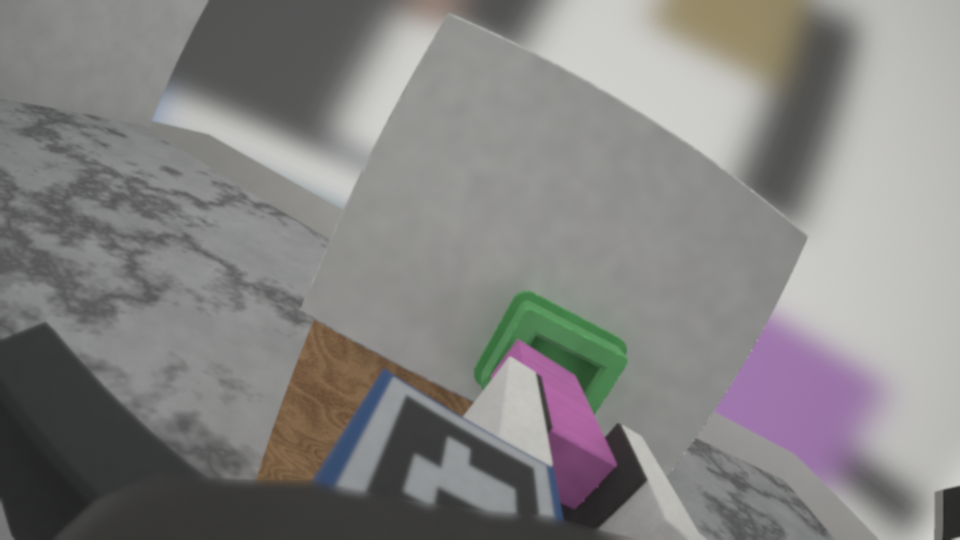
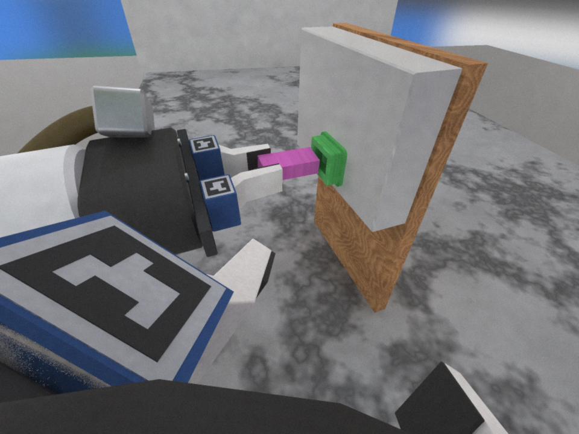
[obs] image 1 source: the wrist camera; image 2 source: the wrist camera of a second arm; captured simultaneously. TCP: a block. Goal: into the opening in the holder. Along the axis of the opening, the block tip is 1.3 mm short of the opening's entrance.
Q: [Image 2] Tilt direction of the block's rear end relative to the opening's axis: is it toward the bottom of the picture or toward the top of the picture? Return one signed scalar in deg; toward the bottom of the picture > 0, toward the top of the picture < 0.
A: 0

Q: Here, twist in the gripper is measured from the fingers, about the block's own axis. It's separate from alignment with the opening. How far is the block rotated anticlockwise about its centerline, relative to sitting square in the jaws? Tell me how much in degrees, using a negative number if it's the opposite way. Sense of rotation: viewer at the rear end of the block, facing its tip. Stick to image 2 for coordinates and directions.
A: 0

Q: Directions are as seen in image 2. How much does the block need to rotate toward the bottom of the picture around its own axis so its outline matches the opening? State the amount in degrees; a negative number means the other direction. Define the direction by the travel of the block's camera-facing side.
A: -6

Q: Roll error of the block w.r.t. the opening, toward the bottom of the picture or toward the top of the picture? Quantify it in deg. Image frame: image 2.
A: 6 deg down

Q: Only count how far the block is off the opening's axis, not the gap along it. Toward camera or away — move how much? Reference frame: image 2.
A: 5.4 mm toward the camera.

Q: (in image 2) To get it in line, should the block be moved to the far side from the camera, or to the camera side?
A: To the camera side, 5.4 mm.

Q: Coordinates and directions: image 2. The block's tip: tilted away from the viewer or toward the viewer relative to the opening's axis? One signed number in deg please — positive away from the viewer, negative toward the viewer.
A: 0

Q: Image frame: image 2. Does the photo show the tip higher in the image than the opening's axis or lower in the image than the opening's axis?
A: Higher

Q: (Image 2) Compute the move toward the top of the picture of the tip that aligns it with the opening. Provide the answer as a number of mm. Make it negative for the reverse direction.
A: -1.1
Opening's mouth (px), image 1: [556, 375]
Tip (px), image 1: [533, 375]
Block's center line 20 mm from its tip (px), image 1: [543, 416]
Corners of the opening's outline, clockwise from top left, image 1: [535, 336], [601, 369], [574, 411], [509, 380]
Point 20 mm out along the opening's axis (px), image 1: [571, 415]
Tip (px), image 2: [314, 160]
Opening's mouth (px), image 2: [319, 160]
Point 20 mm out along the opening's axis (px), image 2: [291, 165]
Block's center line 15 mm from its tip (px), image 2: [293, 163]
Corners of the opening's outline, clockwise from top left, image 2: [314, 146], [326, 159], [324, 175], [313, 162]
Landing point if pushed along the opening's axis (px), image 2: [315, 159]
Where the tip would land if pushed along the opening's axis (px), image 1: [533, 373]
